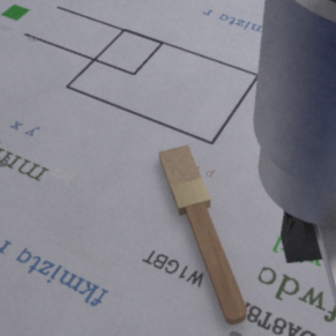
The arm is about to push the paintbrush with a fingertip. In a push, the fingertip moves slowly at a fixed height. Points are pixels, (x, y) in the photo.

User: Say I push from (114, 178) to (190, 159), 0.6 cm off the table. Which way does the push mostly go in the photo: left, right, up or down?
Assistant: right

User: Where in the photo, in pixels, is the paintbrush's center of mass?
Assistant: (198, 216)

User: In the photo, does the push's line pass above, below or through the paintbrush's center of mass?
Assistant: Above it

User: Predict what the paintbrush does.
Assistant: It slides, and turns clockwise by about 20° (seen from above).
